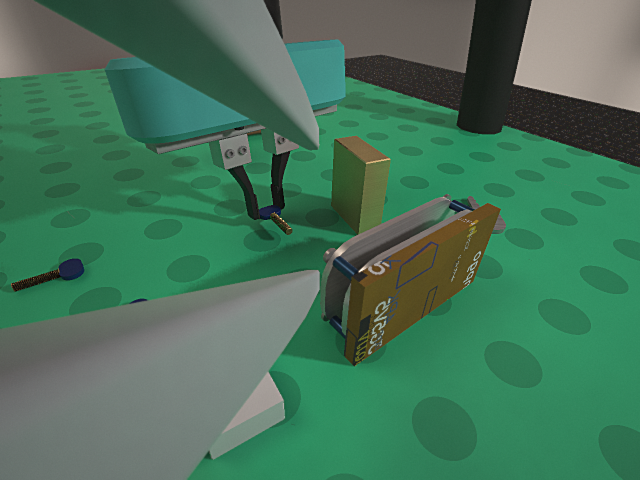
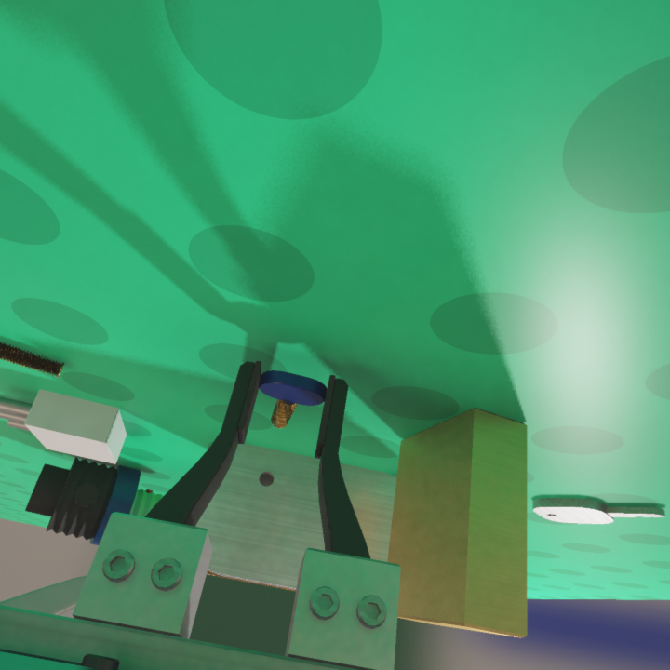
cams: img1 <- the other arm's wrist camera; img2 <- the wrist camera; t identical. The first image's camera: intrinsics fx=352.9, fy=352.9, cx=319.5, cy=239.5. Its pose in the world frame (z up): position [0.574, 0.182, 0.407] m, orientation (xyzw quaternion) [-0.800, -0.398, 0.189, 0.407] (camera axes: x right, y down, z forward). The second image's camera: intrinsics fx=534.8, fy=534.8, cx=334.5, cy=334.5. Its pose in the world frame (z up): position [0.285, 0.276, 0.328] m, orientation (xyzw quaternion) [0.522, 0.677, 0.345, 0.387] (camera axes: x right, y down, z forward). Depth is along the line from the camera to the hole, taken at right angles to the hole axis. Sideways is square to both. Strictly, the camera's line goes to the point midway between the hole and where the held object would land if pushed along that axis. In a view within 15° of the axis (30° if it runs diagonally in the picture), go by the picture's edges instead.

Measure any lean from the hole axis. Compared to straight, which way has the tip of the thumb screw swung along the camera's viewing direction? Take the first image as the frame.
Toward the camera
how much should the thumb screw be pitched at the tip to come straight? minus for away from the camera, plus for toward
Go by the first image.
-2°
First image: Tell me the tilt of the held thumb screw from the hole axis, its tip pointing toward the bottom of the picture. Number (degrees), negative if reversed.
+3
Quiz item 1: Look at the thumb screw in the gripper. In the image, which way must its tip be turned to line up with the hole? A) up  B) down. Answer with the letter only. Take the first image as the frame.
A
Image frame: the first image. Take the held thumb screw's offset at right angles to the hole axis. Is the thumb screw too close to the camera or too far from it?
Too far
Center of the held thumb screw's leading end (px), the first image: (289, 231)
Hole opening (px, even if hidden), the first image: (362, 287)
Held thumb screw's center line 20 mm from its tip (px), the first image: (273, 216)
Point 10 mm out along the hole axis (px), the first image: (348, 276)
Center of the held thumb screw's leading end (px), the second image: (279, 419)
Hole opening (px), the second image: (266, 478)
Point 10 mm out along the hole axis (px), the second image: (267, 473)
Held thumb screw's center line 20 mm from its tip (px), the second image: (289, 396)
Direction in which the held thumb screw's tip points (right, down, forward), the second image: [-0.21, 0.42, 0.88]
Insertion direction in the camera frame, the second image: [-0.16, 0.44, 0.88]
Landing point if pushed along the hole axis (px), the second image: (268, 470)
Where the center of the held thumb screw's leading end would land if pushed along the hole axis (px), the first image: (361, 292)
